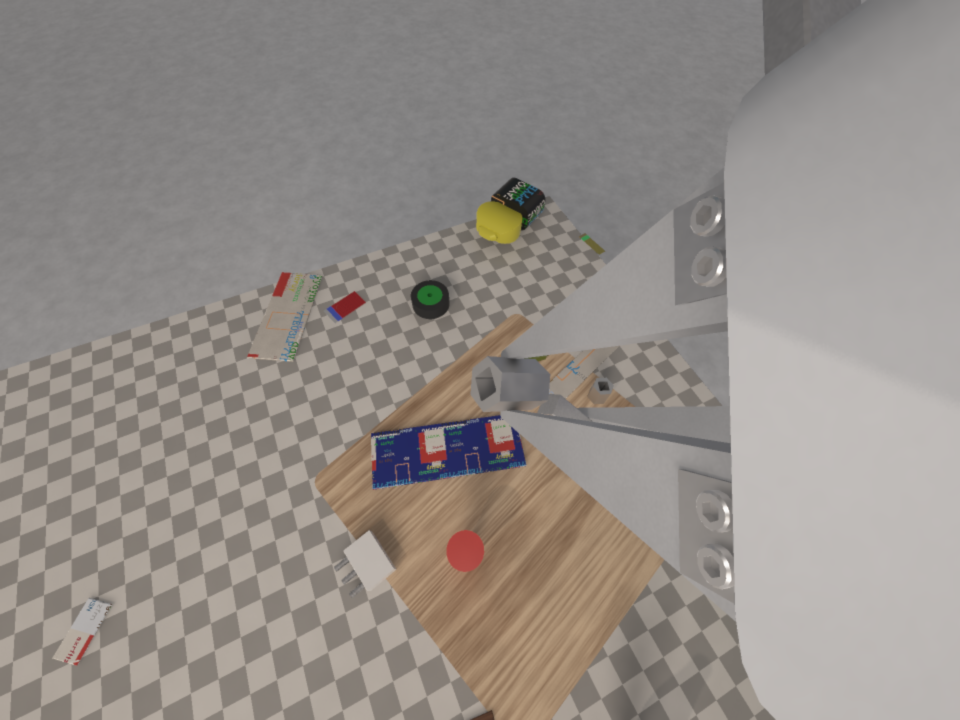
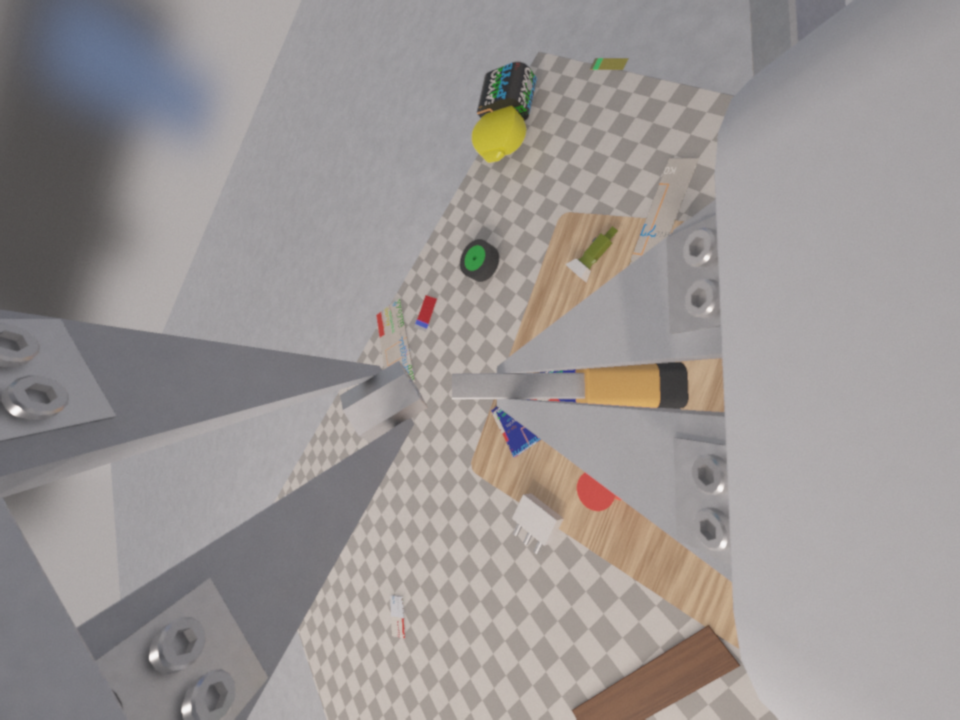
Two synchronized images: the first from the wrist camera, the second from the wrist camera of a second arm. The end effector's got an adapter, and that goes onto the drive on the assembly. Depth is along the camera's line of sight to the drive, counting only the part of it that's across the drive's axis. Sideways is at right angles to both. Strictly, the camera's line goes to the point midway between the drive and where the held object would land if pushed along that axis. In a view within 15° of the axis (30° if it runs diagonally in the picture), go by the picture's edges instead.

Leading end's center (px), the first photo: [533, 384]
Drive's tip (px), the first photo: [548, 403]
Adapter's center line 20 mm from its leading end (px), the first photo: [494, 384]
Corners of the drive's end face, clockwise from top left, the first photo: [545, 394], [561, 394], [552, 414], [536, 413]
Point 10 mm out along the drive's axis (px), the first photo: [533, 391]
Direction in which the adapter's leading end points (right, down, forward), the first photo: [0.80, 0.04, 0.59]
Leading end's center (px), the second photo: [413, 384]
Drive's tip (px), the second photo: [452, 386]
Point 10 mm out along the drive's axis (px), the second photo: [425, 386]
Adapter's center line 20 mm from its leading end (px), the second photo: [365, 412]
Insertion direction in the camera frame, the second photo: [1.00, 0.00, 0.04]
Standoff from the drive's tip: 14.0 mm
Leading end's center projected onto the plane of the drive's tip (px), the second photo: [451, 383]
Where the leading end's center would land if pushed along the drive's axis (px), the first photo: [555, 402]
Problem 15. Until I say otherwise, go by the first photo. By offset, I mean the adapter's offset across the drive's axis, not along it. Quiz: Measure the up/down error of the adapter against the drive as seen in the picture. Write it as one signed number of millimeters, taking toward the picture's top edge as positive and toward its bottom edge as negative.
+2.3 mm
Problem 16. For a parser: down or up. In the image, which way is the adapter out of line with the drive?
up
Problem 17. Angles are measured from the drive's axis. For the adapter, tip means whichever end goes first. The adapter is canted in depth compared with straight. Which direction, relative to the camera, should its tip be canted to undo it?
Toward the camera
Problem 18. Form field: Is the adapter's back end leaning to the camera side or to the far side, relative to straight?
The back end leans 16° to the camera side.
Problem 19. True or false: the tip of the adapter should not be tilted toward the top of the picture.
True
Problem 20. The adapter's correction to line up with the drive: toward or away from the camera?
Away
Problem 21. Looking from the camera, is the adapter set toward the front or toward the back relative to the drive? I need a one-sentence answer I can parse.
It is set toward the front.
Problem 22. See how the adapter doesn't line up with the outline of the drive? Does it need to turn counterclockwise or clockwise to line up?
clockwise
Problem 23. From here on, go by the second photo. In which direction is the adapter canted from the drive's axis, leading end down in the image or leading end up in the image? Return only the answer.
Up
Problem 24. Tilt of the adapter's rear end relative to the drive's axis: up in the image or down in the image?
Down
